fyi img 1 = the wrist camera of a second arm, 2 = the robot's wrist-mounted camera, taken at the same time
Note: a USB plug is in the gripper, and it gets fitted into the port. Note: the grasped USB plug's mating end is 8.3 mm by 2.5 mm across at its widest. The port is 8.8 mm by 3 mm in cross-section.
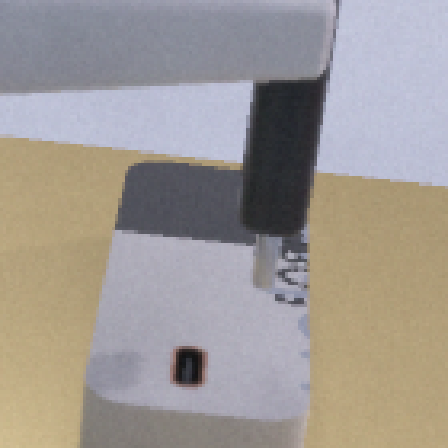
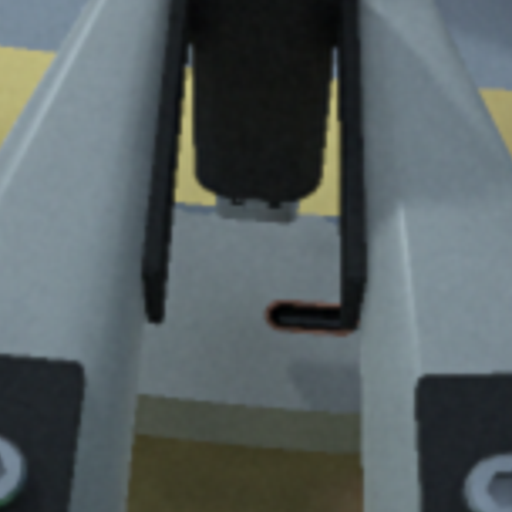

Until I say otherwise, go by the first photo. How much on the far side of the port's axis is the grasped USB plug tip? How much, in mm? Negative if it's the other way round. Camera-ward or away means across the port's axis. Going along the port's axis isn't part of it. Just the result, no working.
+7

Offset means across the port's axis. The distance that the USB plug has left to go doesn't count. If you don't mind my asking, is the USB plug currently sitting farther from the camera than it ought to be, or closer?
farther
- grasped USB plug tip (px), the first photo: (263, 274)
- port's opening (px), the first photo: (188, 366)
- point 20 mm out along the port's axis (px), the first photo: (209, 192)
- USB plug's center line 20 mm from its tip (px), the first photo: (288, 95)
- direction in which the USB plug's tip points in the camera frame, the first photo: [-0.09, 0.85, 0.52]
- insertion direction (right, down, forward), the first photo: [-0.09, 0.85, 0.52]
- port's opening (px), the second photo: (312, 317)
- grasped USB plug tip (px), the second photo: (256, 212)
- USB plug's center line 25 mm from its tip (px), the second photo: (262, 49)
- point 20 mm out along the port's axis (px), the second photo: (324, 210)
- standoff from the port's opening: 9 mm
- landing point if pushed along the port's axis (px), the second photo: (254, 257)
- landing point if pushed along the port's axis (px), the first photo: (253, 346)
